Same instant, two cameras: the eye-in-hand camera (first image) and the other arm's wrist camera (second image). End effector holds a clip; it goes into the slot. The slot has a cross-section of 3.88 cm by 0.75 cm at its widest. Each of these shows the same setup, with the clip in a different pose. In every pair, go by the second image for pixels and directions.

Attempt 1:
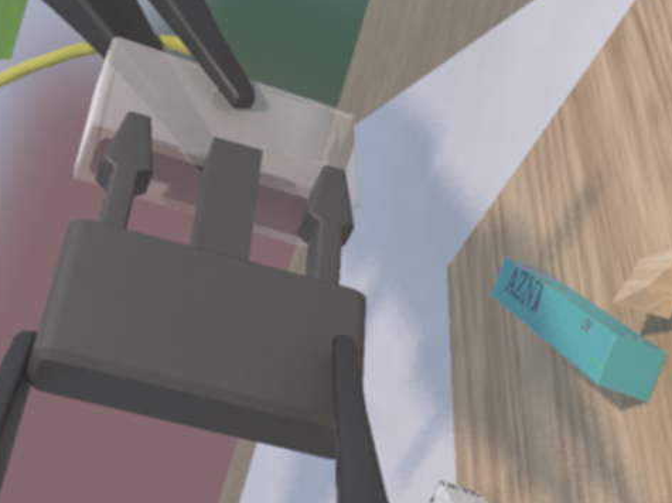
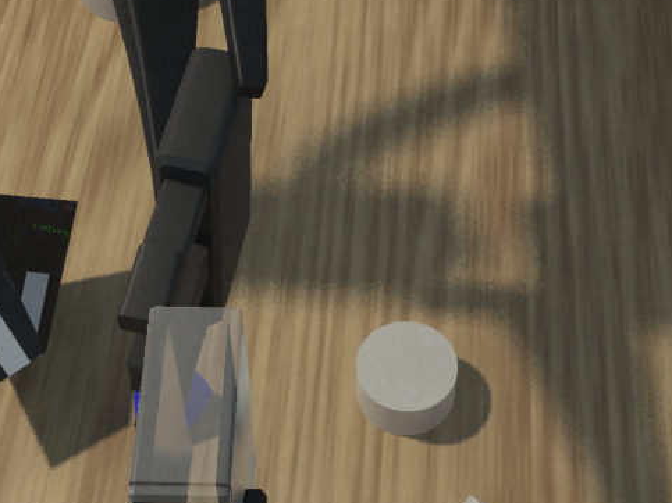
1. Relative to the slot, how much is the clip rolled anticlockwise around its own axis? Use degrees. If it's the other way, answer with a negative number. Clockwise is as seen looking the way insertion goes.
3.1
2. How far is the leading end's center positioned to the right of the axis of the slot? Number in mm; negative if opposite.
-8.2
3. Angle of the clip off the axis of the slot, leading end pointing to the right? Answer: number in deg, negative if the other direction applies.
-9.5
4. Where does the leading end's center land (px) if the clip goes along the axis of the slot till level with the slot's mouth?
(148, 388)

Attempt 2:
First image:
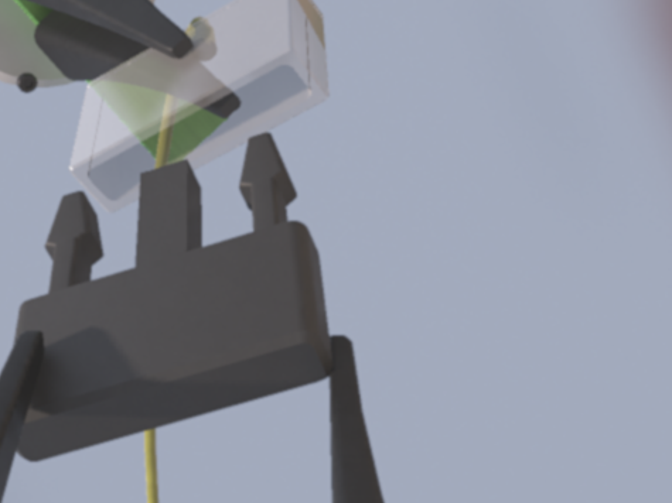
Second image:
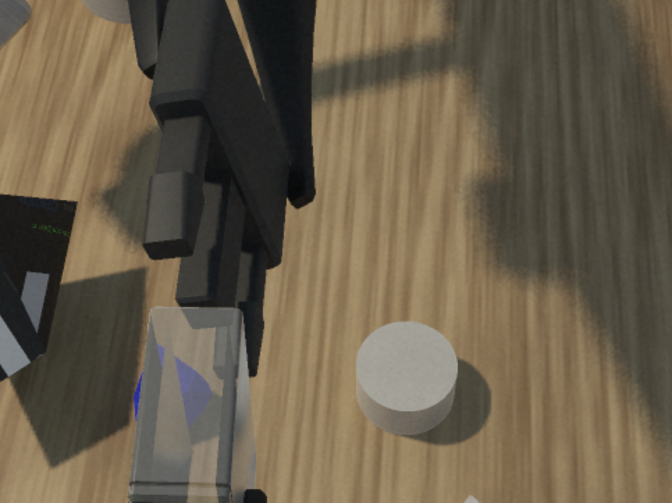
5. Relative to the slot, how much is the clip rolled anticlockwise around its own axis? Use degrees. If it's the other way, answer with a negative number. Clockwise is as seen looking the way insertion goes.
-13.8
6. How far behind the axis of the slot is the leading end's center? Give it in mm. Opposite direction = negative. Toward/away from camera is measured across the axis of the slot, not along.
-3.1
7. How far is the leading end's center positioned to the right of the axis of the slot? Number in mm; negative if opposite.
-1.6
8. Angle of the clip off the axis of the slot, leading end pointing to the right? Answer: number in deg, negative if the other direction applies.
-1.8
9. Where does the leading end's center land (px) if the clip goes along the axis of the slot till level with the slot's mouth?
(197, 378)
